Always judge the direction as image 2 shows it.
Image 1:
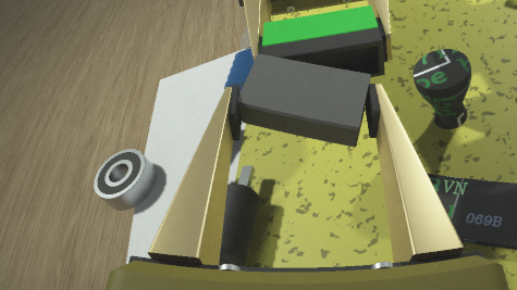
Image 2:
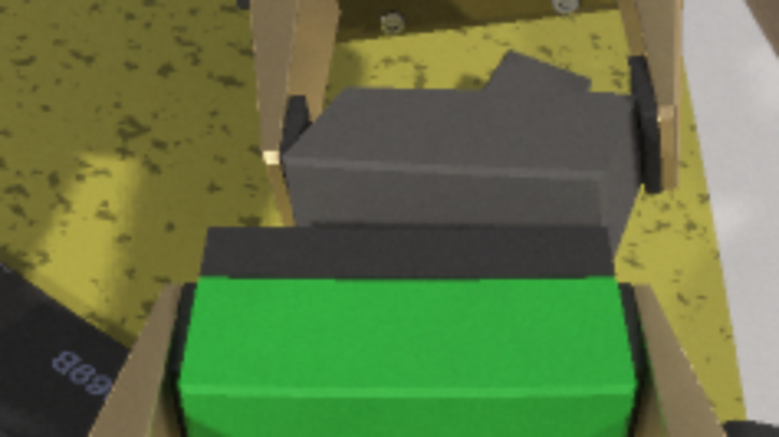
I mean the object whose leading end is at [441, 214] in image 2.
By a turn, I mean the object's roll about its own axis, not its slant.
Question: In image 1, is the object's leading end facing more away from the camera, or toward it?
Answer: away
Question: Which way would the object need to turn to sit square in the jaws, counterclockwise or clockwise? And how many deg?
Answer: 2 degrees counterclockwise
